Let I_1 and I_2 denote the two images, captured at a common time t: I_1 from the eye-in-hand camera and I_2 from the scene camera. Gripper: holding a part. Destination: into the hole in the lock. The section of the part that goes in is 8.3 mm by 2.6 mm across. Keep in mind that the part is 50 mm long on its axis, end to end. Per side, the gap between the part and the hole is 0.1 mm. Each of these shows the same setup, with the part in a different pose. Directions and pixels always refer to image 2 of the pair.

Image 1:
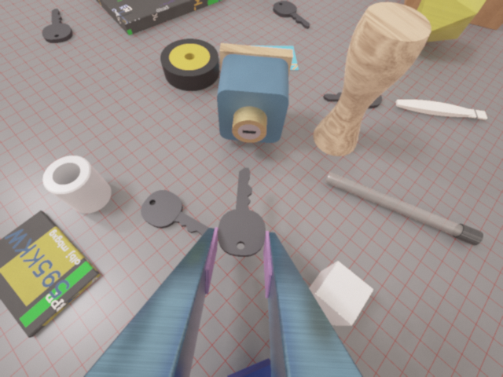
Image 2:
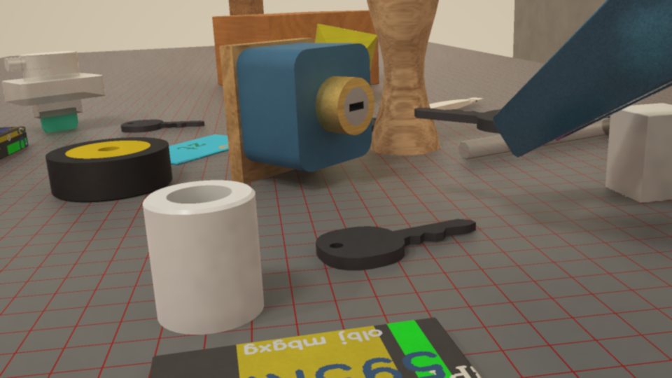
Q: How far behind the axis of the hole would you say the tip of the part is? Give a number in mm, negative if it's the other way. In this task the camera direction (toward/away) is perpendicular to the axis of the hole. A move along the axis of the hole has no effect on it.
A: 0.0

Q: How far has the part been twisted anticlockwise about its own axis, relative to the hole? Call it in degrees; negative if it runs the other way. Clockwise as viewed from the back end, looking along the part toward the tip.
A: 0.0

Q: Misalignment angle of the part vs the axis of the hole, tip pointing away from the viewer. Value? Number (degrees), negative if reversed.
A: 0.0
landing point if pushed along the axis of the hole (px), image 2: (356,106)

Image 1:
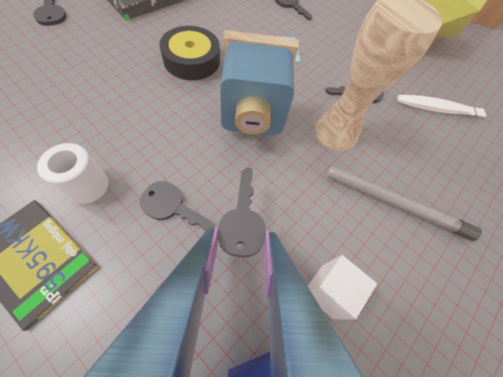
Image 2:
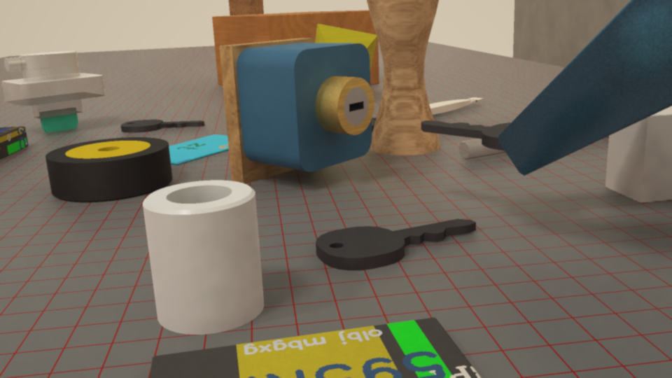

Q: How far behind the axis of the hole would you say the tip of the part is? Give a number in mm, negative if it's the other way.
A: +1.0

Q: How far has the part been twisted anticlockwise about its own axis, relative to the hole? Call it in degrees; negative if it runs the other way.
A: +1.9

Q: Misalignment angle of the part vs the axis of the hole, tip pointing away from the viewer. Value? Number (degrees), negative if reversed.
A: +2.3
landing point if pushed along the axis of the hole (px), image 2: (357,117)

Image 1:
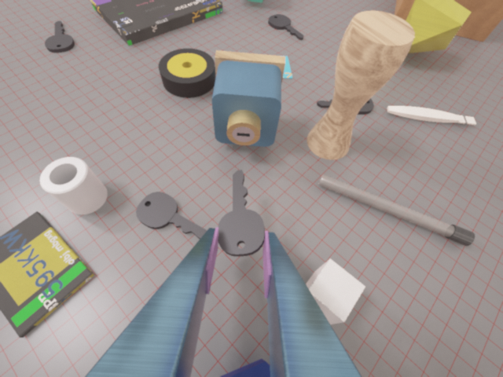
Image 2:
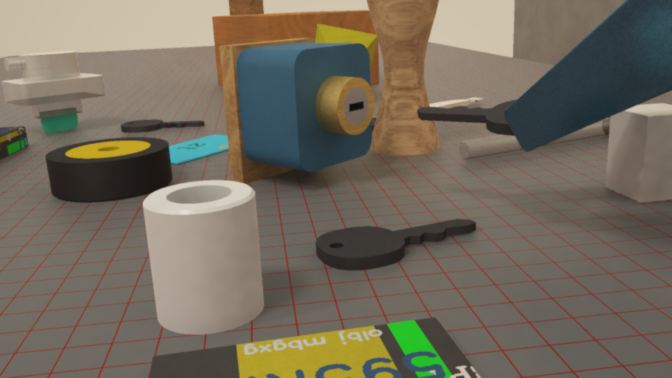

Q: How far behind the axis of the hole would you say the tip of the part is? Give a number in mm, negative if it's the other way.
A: 0.0

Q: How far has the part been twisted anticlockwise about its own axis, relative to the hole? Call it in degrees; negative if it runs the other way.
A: +10.5

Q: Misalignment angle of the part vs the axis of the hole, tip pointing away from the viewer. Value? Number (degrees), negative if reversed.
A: -4.7
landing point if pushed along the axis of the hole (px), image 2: (356,106)

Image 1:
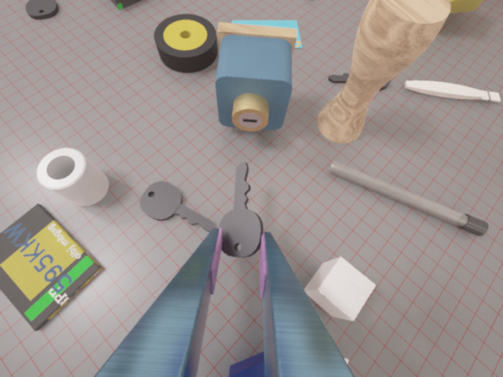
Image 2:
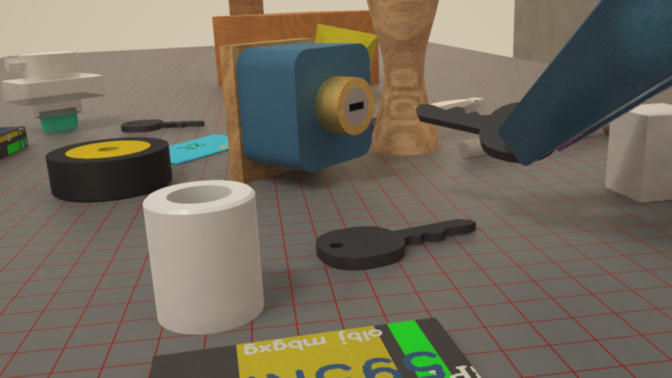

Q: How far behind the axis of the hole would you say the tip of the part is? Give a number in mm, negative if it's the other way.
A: -1.9

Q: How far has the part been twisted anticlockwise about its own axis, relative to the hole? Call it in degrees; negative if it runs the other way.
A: +28.7

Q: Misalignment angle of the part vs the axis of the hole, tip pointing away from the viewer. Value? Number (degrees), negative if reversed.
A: -1.8
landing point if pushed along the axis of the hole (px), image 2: (353,103)

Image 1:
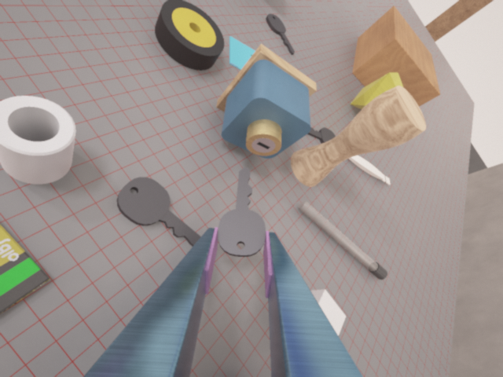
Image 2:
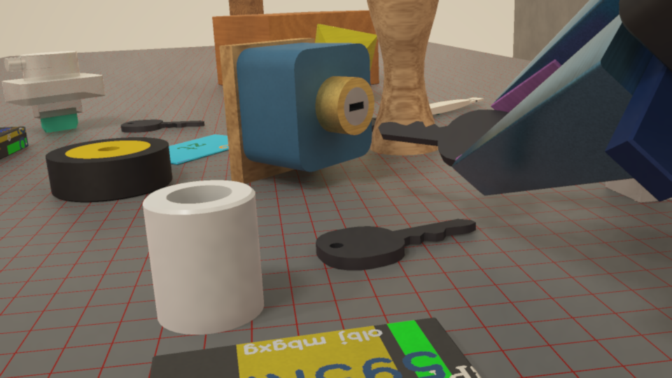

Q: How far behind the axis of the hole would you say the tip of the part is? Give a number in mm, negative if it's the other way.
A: -6.0

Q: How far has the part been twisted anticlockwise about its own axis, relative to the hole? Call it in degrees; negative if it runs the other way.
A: +31.2

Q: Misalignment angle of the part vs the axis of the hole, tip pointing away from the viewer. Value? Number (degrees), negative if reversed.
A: -0.8
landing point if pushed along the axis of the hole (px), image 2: (344,123)

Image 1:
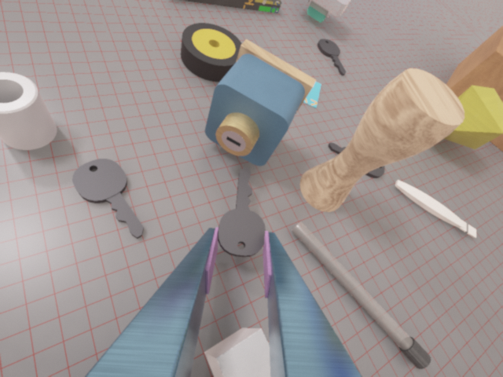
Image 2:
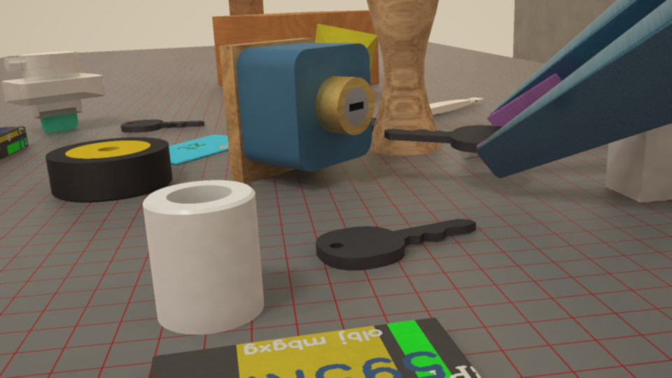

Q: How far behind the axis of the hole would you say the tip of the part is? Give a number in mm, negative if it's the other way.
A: +15.6

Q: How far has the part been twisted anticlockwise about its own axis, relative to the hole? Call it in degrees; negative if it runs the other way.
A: +4.4

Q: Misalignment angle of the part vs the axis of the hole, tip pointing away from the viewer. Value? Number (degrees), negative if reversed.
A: -20.4
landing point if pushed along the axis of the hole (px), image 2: (379,132)
